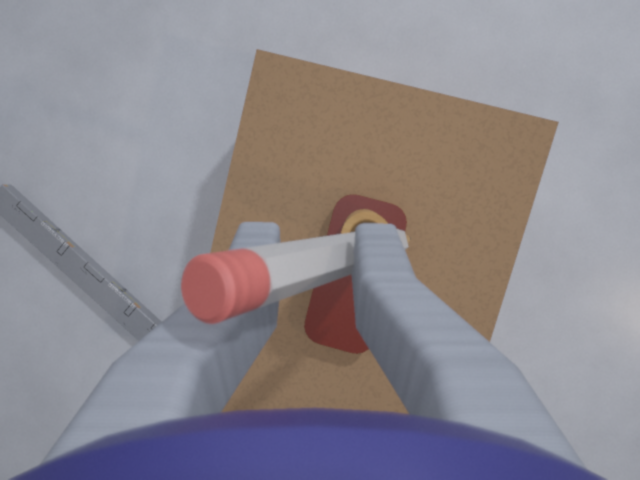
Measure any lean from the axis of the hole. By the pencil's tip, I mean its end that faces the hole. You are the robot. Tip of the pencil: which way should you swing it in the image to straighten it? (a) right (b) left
b
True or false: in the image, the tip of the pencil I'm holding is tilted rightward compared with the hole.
True
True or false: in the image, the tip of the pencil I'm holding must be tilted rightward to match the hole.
False
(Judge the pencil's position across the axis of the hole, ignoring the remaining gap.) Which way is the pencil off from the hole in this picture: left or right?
right
